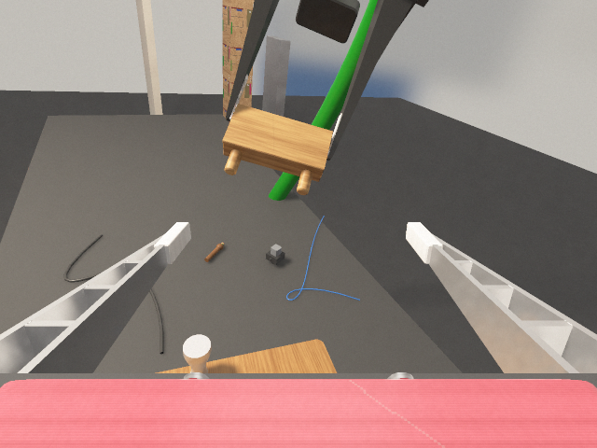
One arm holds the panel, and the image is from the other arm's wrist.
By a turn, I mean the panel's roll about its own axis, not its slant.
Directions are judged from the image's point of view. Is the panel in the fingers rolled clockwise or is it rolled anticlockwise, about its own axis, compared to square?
anticlockwise
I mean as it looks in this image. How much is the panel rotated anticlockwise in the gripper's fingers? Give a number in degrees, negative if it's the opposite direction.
+6
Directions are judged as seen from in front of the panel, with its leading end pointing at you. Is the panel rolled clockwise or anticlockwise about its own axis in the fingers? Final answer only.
anticlockwise
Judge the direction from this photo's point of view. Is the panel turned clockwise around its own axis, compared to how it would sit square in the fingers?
no
